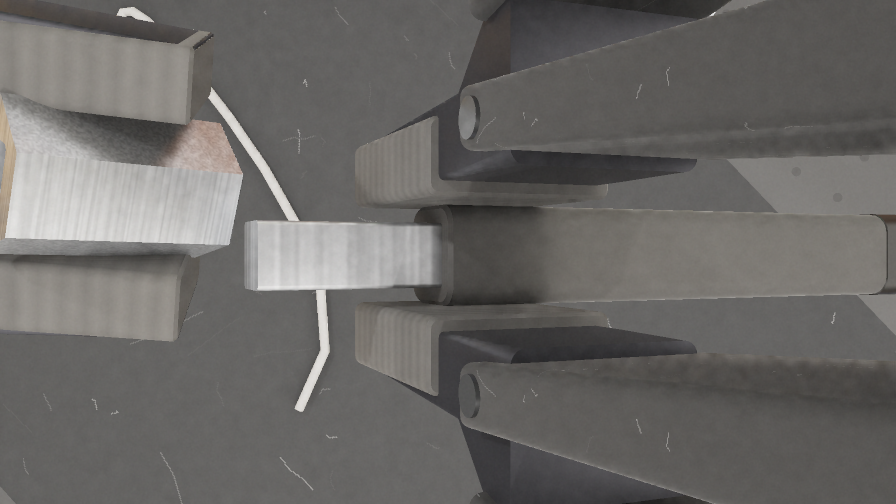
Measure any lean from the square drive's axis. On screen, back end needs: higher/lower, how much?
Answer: Lower, 2°

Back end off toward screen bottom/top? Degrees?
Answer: Toward screen top, 2°

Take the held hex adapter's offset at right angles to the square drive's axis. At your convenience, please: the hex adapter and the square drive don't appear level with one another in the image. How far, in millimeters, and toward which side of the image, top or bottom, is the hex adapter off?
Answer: Toward the top, 9 mm

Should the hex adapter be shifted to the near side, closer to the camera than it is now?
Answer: Yes

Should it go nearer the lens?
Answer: Yes

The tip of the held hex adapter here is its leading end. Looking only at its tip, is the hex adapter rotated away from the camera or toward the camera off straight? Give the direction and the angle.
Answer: Away from the camera, 20°

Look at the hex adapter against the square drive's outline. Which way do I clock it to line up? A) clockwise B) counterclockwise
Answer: B
